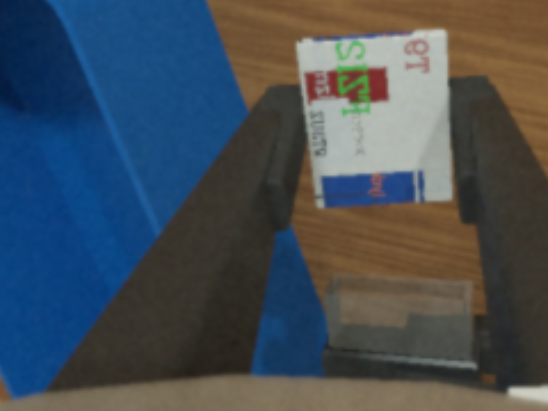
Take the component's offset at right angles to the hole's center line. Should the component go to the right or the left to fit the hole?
It should go to the right.
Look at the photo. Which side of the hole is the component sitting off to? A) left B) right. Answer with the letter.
A
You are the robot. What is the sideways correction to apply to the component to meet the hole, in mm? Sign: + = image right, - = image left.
+1.5 mm
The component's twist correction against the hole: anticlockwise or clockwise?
The twist correction is clockwise.
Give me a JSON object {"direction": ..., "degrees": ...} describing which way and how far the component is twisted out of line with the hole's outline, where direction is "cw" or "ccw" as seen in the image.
{"direction": "ccw", "degrees": 11}
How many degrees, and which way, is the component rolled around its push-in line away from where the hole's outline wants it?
11° counterclockwise.
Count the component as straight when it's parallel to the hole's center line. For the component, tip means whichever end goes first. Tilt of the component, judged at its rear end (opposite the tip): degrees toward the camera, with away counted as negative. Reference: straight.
2°
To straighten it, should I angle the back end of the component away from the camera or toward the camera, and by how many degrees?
Away from the camera, 2 degrees
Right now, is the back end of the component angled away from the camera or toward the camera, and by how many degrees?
Toward the camera, 2 degrees
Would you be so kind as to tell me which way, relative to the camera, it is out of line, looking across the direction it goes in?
Toward the camera
